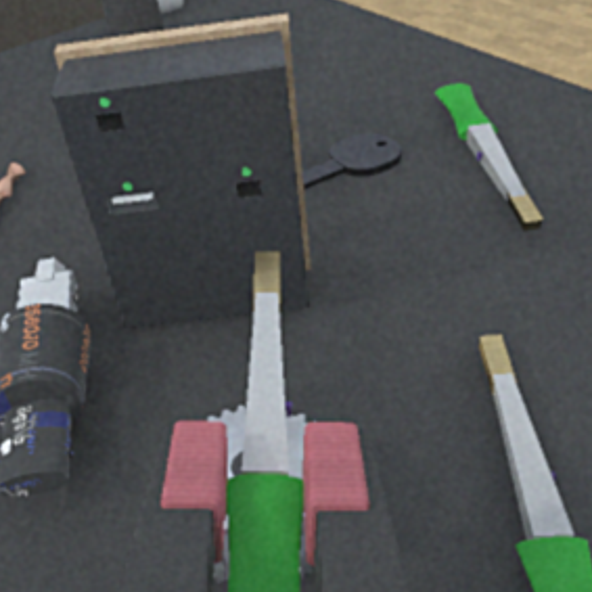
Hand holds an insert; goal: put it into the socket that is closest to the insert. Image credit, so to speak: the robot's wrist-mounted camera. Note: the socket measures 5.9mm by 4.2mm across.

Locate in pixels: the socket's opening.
(249, 189)
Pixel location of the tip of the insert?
(267, 258)
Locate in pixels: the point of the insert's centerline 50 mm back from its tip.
(265, 438)
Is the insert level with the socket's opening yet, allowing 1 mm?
No
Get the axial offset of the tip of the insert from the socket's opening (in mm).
30 mm
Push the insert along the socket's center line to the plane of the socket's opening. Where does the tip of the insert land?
(262, 187)
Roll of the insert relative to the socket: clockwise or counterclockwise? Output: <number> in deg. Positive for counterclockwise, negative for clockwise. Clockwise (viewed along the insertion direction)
-7
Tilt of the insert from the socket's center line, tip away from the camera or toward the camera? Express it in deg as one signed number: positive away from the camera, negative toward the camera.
-2
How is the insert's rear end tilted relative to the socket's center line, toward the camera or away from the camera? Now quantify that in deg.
Away, 2 deg
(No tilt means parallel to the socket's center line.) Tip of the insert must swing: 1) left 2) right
1
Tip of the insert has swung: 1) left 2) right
2
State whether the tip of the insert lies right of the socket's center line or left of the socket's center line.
Right
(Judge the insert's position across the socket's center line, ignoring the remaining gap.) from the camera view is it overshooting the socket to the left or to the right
to the right
